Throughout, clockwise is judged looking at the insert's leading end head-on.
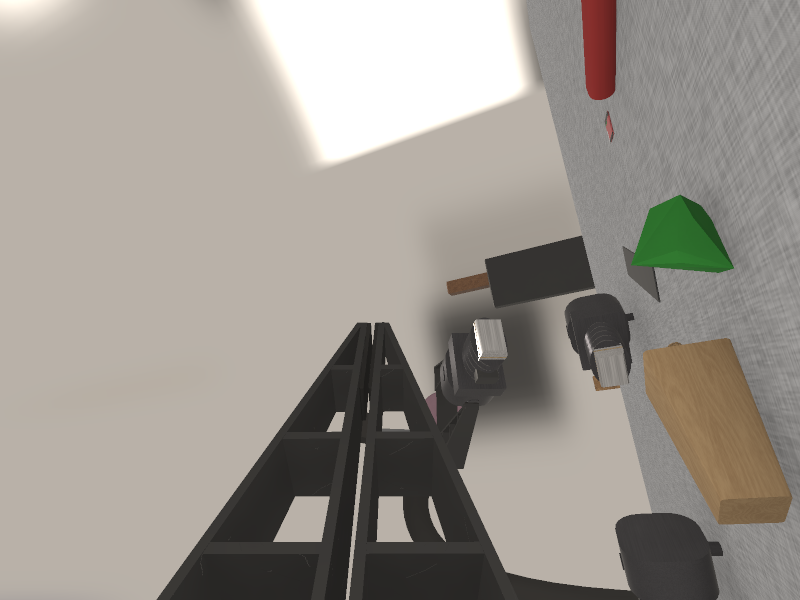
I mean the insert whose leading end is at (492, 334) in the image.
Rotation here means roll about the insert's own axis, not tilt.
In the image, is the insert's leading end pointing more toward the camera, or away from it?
Toward
